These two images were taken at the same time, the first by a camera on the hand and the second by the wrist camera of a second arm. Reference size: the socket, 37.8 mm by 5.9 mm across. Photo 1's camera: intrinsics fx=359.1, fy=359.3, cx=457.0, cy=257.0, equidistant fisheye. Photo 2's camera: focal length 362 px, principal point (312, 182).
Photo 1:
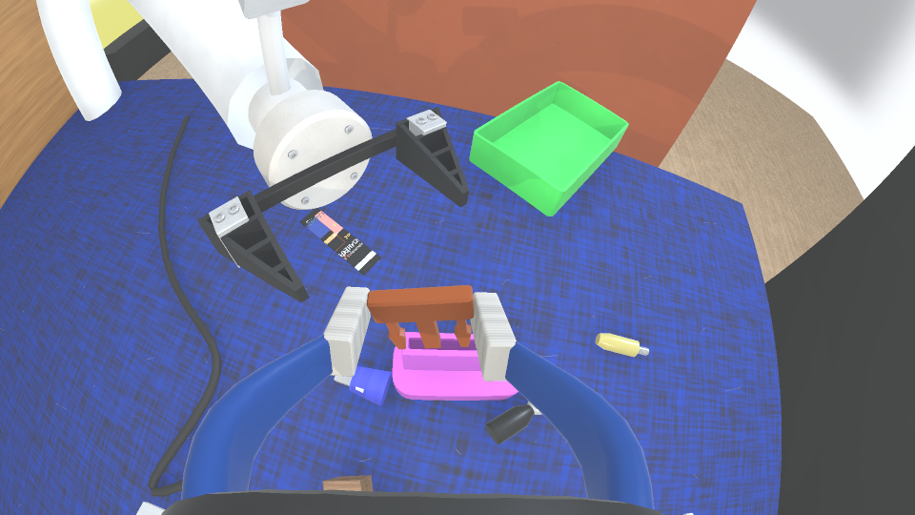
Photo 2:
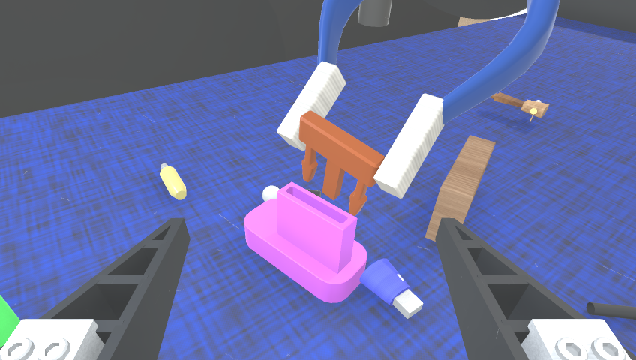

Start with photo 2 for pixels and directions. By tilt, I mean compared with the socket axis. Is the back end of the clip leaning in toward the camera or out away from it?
toward
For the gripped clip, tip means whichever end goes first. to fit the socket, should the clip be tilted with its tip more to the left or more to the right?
right
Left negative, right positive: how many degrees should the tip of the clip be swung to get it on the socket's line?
3°
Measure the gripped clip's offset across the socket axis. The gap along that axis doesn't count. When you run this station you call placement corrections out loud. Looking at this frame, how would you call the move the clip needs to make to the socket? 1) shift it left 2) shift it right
1
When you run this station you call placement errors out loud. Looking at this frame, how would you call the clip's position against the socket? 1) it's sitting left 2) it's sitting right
2
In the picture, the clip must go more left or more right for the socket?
More left
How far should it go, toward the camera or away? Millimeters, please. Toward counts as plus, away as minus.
-2 mm
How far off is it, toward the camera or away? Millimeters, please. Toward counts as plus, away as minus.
+2 mm
